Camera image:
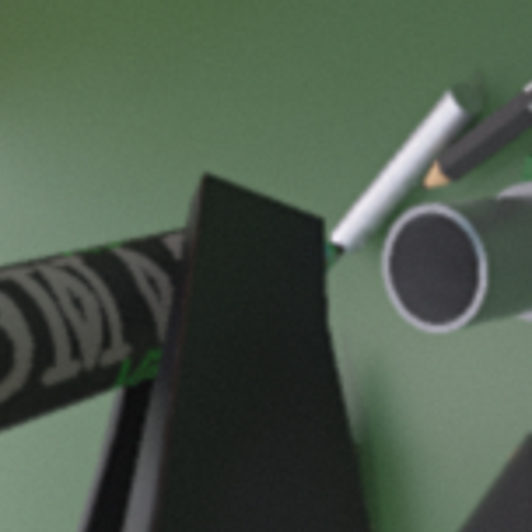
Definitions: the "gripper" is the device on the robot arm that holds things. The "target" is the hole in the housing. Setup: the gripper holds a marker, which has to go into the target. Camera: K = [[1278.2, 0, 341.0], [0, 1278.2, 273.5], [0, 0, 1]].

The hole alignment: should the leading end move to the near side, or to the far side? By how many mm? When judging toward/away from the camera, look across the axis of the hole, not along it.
Near side, 10 mm
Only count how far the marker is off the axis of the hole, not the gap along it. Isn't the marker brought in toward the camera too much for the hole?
No
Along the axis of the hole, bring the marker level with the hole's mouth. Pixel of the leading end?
[381, 243]
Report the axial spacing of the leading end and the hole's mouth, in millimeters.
10 mm
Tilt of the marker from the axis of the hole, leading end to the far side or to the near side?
Far side
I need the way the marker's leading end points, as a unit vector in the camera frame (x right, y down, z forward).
[0.45, -0.15, 0.88]
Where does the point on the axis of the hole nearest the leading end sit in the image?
[393, 275]
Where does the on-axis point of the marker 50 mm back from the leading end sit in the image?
[163, 300]
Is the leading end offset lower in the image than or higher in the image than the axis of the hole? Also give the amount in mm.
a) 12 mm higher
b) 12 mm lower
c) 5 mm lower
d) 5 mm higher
d
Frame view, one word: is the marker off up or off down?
up
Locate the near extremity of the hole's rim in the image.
[479, 262]
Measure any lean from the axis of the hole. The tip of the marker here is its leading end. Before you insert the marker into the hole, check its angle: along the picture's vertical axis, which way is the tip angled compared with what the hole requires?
Up
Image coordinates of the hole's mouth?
[433, 268]
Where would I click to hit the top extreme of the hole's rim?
[424, 212]
